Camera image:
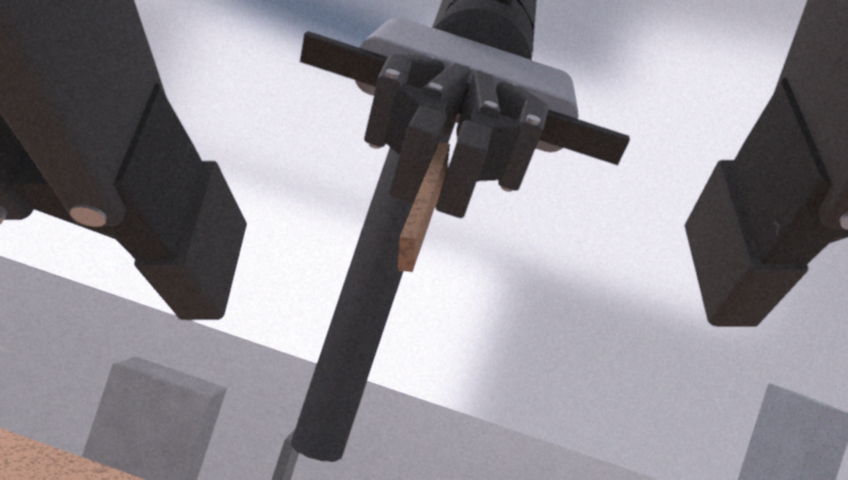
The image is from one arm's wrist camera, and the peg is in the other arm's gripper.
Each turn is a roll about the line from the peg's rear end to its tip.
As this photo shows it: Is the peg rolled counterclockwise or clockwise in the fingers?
counterclockwise
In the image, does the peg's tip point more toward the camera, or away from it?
toward
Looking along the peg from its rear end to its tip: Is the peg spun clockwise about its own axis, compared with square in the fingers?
yes
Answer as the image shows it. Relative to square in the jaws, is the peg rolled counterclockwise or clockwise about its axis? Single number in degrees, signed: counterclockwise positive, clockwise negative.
11
